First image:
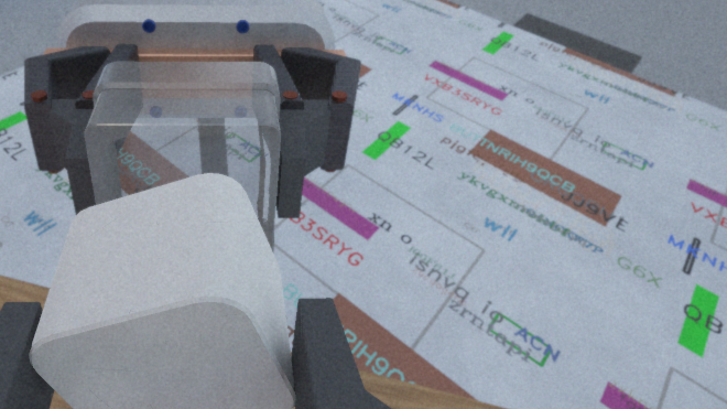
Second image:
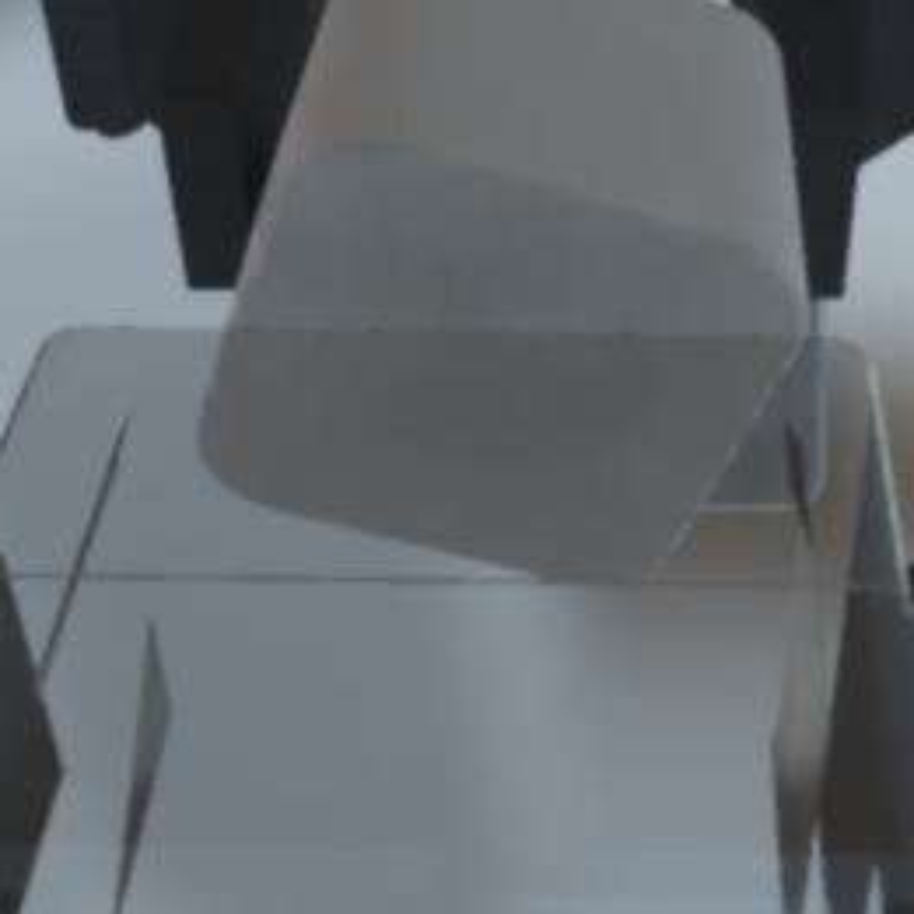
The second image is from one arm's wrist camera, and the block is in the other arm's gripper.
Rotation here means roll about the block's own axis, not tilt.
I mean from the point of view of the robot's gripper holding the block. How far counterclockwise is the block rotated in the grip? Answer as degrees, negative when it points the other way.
20.2
